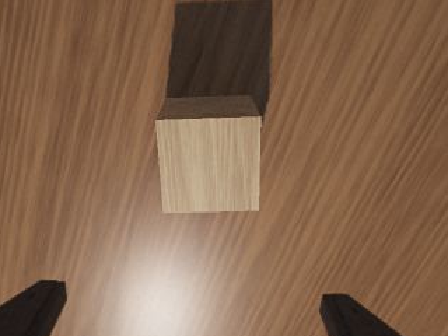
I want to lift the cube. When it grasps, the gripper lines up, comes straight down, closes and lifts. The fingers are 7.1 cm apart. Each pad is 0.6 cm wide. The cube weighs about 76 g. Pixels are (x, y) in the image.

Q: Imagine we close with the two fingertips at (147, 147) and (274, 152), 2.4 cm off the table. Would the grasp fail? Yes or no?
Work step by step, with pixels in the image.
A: Way in: clear.
The fingers overlap it by 2.6 cm from their tips.
Width at the pads: 4.9 cm
Once gripped, the pads press on it about 5° from head-on.
Weight: about 76 g
Center of mass: (209, 150), 0.2 cm horizontally from the middle of where it's gripped
The pads can hold that.
Answer: No
